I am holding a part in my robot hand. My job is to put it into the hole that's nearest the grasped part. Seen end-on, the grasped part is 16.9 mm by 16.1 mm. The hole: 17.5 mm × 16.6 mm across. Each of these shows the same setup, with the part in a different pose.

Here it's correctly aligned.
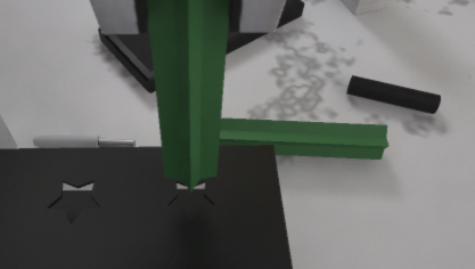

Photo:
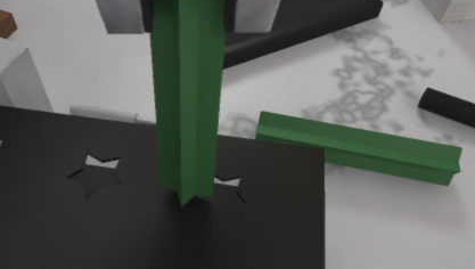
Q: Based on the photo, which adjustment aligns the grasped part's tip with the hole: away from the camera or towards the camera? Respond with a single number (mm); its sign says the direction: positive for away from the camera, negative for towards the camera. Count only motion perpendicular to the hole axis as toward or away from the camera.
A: -0.6
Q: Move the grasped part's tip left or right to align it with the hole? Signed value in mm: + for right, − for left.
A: 10.7
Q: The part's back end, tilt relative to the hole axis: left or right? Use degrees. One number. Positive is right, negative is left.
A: 1
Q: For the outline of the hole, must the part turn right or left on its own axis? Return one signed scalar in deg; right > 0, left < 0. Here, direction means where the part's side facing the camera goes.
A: 3
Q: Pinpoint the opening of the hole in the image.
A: (221, 192)

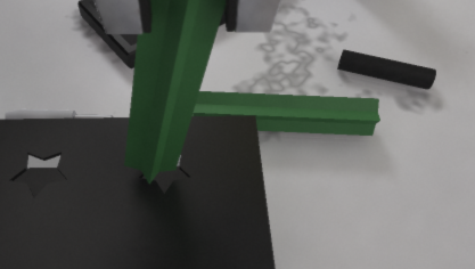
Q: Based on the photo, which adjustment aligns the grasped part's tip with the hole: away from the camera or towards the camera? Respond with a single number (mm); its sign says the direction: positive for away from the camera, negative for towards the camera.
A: -1.4
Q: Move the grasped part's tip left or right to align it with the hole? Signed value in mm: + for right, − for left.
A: 4.5
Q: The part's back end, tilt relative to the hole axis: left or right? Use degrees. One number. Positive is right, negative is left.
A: 10
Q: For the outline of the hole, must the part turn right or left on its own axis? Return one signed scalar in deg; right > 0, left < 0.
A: 0
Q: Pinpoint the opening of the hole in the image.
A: (164, 170)

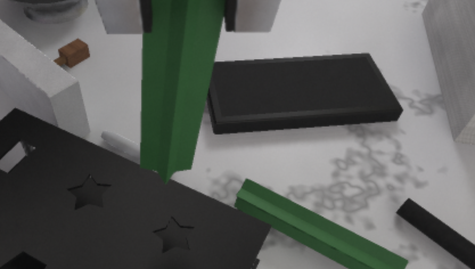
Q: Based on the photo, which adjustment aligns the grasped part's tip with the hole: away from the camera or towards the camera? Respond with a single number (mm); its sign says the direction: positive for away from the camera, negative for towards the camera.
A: -4.4
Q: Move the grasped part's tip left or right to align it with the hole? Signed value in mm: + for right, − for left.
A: 2.4
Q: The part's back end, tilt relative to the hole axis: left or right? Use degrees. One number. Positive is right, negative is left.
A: 5
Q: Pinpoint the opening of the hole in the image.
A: (174, 235)
